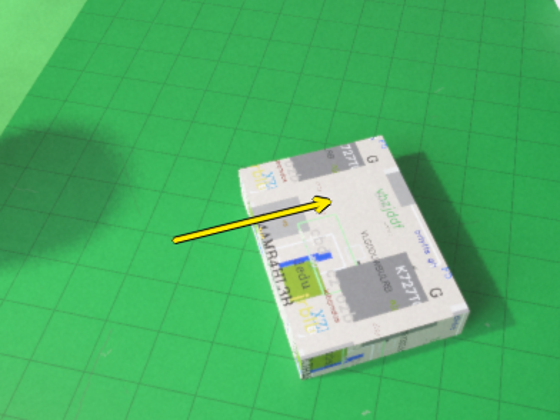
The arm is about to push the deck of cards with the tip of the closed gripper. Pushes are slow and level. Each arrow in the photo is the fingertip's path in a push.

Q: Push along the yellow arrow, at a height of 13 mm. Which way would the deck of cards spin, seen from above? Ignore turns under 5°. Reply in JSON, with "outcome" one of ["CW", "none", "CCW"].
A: {"outcome": "CW"}
